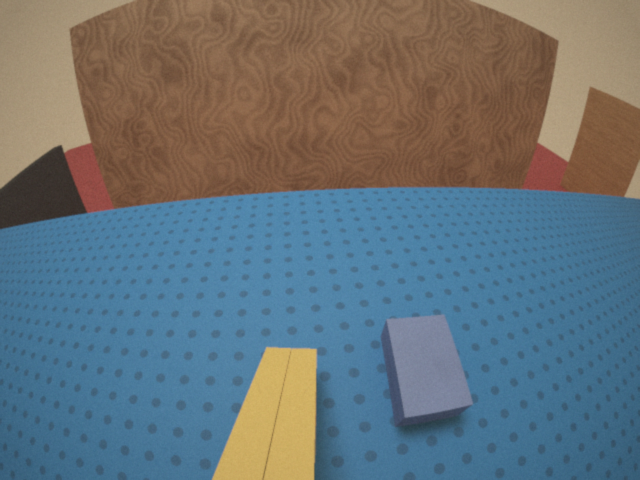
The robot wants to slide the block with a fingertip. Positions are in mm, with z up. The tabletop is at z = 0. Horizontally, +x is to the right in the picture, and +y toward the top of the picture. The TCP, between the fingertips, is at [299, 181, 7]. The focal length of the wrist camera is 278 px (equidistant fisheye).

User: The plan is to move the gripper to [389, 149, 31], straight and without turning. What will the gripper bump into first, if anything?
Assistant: The block

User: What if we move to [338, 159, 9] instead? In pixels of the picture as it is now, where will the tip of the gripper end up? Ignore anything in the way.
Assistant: [402, 415]

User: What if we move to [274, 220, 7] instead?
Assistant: [245, 290]

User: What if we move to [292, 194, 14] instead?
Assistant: [276, 327]

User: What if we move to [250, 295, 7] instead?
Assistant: [235, 206]

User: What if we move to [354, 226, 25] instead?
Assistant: [416, 253]

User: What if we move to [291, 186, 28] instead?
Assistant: [265, 326]

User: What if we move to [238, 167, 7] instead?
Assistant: [145, 379]
